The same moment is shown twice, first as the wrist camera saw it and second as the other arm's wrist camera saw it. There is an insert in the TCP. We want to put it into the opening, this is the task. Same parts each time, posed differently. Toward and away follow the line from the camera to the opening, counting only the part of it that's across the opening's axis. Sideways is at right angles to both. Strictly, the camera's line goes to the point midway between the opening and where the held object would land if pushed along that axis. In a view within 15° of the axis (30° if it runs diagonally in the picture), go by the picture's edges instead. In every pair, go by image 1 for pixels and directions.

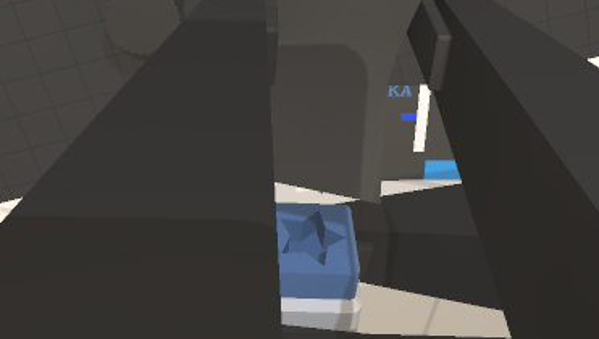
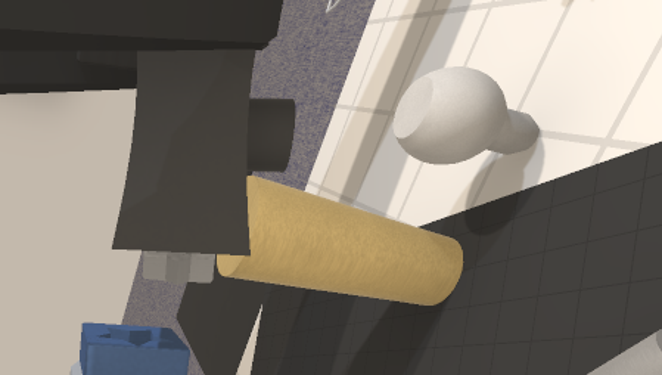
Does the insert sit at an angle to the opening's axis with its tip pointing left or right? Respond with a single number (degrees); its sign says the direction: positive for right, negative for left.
-1
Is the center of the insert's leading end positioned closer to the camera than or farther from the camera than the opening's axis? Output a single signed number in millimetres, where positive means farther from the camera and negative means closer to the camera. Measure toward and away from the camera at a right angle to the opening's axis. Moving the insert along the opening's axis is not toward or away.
6.6
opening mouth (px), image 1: (310, 236)
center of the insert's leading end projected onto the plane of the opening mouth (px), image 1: (311, 211)

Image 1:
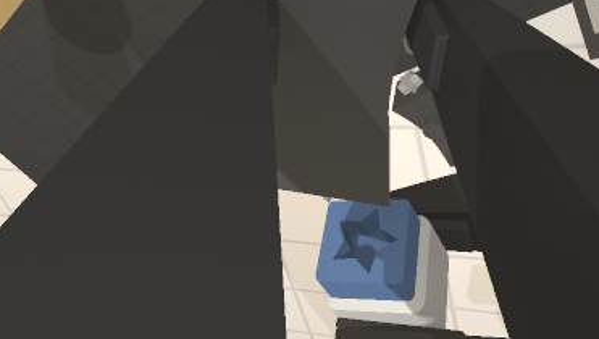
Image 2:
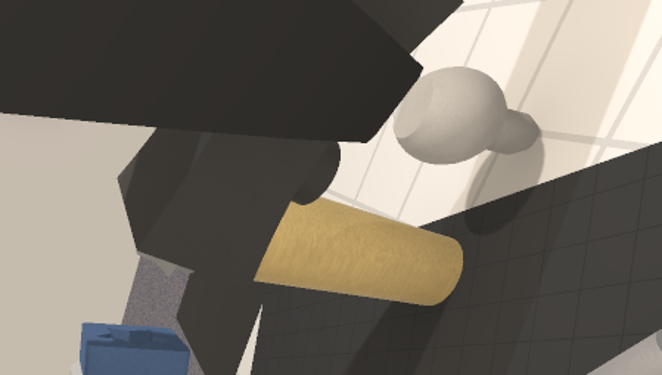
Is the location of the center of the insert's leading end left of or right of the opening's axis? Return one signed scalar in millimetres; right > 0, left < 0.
-0.1
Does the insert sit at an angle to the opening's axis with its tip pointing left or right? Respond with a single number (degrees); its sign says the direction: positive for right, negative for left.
-31
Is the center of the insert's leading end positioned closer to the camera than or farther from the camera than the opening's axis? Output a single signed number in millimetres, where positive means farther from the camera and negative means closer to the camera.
6.0
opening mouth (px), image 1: (363, 239)
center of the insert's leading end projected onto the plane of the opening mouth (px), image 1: (347, 218)

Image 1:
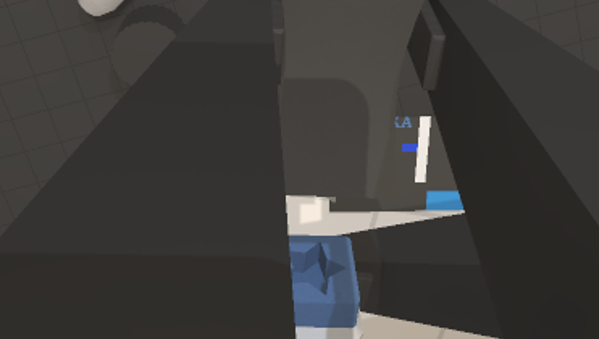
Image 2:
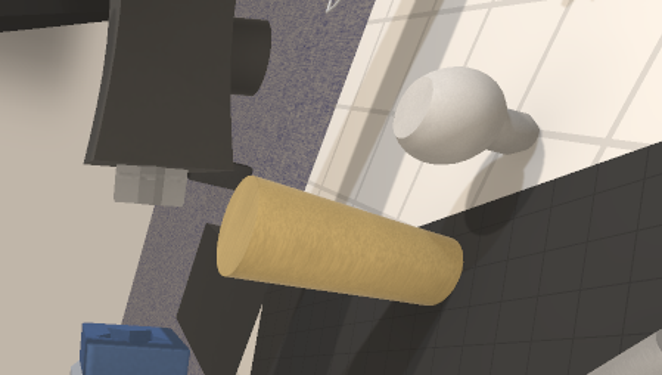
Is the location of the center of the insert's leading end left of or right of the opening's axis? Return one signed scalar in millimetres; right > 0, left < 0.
0.0
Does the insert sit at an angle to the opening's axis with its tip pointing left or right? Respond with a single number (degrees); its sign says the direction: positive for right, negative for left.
0
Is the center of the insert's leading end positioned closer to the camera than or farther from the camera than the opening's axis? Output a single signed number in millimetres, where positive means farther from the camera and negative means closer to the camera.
0.0
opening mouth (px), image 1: (312, 267)
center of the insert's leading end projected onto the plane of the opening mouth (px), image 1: (312, 267)

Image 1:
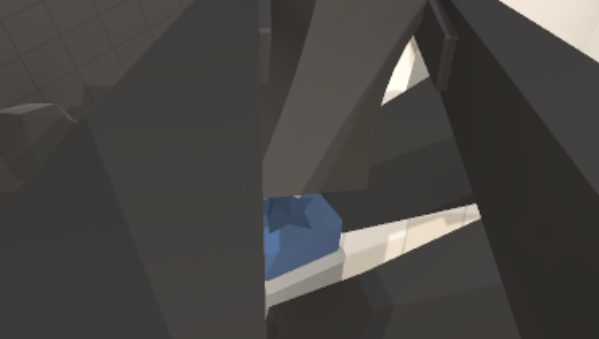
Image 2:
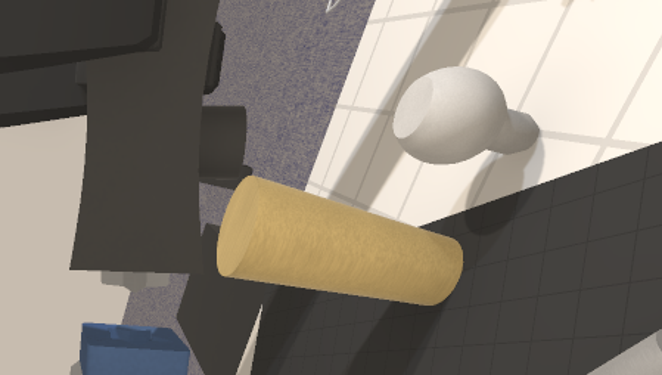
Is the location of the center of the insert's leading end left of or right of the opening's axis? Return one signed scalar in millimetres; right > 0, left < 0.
-1.7
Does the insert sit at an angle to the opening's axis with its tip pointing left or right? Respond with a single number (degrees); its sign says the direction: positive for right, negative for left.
-11
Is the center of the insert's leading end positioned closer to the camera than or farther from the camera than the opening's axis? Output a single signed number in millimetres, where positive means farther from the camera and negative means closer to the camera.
-1.5
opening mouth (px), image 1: (284, 209)
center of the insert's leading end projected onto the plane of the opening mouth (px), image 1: (275, 214)
